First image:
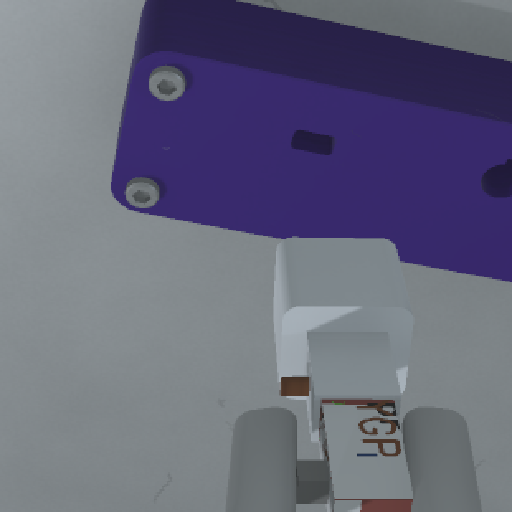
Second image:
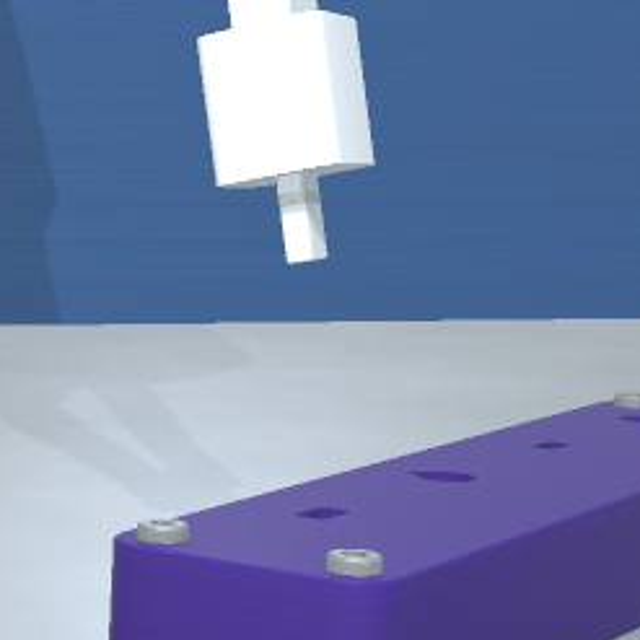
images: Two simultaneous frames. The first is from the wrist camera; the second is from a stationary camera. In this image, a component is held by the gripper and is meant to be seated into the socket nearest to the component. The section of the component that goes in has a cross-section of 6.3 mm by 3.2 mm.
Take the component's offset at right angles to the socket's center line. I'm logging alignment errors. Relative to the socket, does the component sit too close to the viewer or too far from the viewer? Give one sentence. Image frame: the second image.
It sits too far from the viewer.

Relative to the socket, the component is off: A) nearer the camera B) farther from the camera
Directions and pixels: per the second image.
B

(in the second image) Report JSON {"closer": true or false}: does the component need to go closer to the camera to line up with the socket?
{"closer": true}

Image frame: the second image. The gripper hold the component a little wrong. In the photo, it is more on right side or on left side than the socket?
Left side

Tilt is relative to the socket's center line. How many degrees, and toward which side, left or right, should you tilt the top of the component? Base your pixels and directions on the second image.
11 degrees, right

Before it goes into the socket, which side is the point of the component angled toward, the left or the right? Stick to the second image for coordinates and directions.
It's angled toward the right.

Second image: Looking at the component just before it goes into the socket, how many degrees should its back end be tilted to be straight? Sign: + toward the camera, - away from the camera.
+6°

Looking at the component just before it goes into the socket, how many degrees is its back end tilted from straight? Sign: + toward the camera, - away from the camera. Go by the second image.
-6°

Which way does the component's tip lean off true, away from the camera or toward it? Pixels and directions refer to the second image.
Toward
